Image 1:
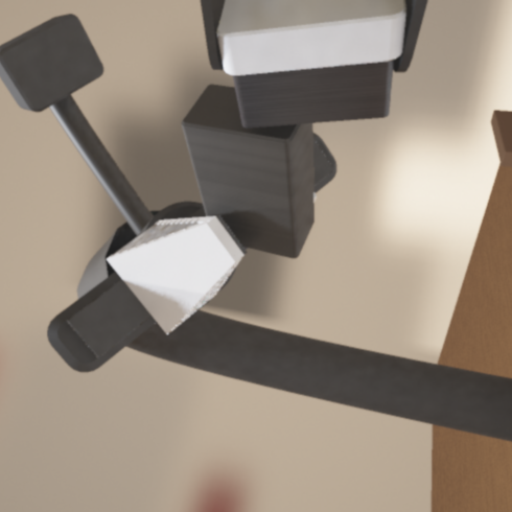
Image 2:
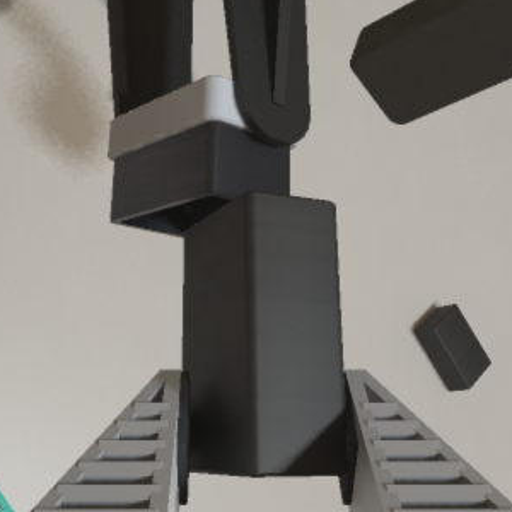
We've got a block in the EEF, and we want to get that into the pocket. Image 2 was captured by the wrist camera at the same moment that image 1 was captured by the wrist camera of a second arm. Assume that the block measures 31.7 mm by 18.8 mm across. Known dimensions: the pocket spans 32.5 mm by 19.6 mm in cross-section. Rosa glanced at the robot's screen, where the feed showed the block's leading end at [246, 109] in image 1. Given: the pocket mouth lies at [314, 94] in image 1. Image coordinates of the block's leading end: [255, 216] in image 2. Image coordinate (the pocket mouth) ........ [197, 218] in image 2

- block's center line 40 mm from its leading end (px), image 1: [261, 215]
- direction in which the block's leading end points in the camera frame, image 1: [-0.12, -0.55, -0.83]
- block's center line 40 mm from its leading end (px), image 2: [258, 430]
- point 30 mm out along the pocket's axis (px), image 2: [191, 361]
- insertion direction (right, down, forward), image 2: [0.03, -0.95, 0.30]
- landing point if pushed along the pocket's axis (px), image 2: [255, 202]
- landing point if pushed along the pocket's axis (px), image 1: [244, 100]

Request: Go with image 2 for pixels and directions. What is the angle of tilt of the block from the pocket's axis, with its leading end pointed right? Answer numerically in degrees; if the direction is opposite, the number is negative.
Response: -1

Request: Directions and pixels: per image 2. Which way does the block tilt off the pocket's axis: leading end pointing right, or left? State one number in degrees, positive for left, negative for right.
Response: 1

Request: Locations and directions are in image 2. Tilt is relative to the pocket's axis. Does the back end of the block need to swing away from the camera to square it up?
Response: Yes

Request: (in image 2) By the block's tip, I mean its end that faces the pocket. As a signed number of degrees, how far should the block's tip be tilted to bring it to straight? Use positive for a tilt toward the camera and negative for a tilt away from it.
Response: +2°

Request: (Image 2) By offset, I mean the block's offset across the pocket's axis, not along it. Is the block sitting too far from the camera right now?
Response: No

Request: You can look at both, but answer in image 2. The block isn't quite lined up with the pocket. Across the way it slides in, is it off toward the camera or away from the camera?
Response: toward

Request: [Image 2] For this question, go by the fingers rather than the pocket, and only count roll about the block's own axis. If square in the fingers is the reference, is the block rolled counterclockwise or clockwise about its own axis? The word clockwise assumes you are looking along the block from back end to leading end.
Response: clockwise

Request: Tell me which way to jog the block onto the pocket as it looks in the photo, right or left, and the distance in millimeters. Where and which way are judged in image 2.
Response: Left, 11.9 millimeters

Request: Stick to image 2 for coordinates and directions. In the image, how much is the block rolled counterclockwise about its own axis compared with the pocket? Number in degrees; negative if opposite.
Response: 17

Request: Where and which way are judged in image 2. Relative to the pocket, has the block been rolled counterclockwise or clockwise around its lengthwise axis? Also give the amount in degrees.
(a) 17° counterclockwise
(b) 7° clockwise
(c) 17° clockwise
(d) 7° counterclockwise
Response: a
